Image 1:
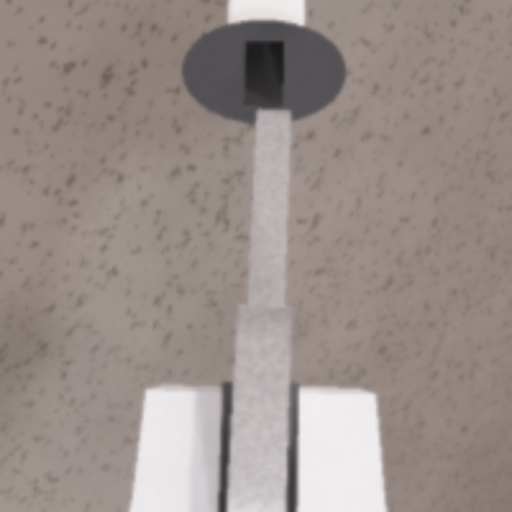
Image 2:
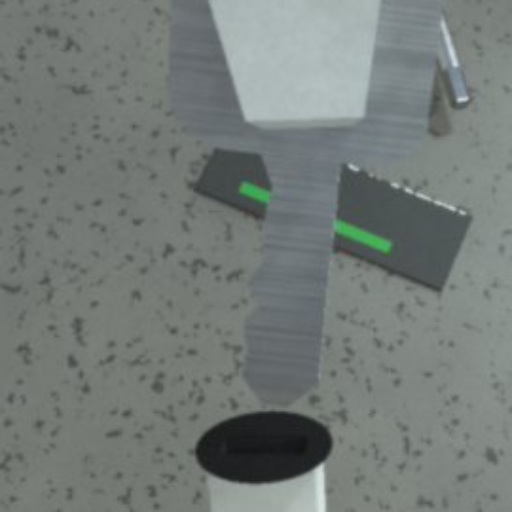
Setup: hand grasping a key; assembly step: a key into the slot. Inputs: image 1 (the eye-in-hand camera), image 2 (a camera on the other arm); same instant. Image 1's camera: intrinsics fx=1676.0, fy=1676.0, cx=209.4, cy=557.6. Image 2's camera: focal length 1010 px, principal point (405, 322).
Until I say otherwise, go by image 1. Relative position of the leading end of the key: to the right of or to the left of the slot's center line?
Right

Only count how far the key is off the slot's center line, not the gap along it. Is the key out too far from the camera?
No

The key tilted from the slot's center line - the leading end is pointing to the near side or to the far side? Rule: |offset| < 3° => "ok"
Far side

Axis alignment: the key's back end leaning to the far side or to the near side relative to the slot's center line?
Near side

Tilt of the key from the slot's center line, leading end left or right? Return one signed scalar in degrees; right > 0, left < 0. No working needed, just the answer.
1
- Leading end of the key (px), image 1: (274, 120)
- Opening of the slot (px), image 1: (263, 73)
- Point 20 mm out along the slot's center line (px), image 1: (258, 280)
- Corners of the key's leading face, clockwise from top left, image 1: (257, 109), (291, 110), (290, 130), (257, 129)
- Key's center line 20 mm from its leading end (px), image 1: (266, 316)
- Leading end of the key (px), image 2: (276, 399)
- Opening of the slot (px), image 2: (264, 445)
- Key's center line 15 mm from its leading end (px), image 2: (287, 257)
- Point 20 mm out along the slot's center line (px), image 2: (251, 262)
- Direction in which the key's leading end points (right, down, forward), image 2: [-0.12, 0.91, 0.40]
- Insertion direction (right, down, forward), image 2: [0.00, 0.91, 0.42]
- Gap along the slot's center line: 5.8 mm
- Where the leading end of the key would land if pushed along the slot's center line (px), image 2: (279, 450)
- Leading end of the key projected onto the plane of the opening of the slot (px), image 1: (275, 61)
